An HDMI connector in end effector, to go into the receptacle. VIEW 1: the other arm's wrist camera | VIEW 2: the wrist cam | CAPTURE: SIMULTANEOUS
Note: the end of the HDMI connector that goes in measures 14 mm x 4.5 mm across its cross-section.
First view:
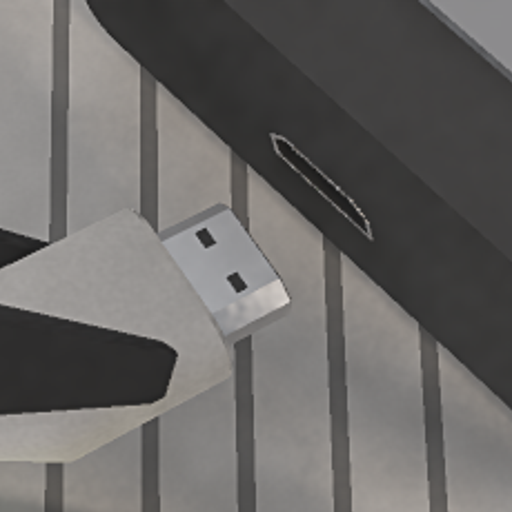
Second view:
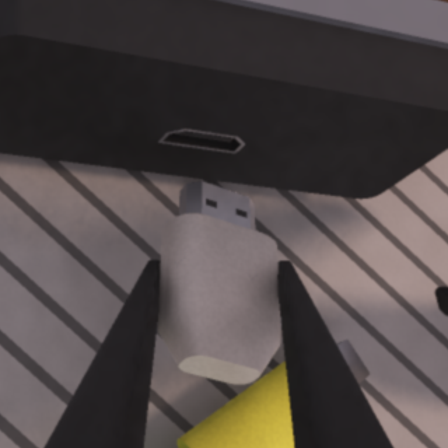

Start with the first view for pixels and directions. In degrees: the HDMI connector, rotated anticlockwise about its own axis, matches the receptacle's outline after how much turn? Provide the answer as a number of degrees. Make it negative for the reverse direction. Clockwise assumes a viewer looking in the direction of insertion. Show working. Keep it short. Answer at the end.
Across its tip, its midline runs from (221, 203) to (292, 302)
Matched to the receptacle, that would run from (222, 206) to (292, 300)
So it's rolled about 4° clockwise
Final answer: 4

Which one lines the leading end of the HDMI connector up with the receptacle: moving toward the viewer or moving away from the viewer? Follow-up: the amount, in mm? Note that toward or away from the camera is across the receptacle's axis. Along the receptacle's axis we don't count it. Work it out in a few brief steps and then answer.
The first view: tip at (256, 252), receptacle at (320, 181)
The second view: tip at (220, 194), receptacle at (204, 140)
Let g be the gap along the axis, d the offset away from the first view's camera, and s the offset downward in the first view
s ≈ 1.4 mm
In the first view it looks 10.2 mm out along the axis: 0.97 g + 0.25 d = 10.2
In the second view it looks 2.0 mm across the axis (right is positive): -0.82 d + 0.57 s = 2.0
Solving: g = 10.9 mm, d = -1.5 mm
Final answer: Away, 1.5 mm

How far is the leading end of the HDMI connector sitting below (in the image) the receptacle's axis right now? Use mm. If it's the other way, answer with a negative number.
1.4

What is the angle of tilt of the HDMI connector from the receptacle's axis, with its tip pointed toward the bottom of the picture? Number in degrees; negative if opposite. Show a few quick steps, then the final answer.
Tip at (256, 252)
10 mm back along its center line: (174, 294)
If it were straight, that would be at (185, 312)
The difference has a component of 20.6 px toward the top of the picture
At about 9.78 px/mm, that's 20.6 / 9.78 = 2.1 mm
Its back end leans asin(2.1 / 10) = 12° that way, so its tip points toward the bottom of the picture
Final answer: 12
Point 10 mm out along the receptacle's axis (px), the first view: (251, 238)
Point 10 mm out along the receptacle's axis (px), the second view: (208, 190)
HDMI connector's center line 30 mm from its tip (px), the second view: (219, 346)
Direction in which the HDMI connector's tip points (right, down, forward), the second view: [0.02, -0.81, 0.58]
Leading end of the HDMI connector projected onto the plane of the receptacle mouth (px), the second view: (215, 140)
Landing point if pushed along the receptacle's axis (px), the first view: (331, 190)
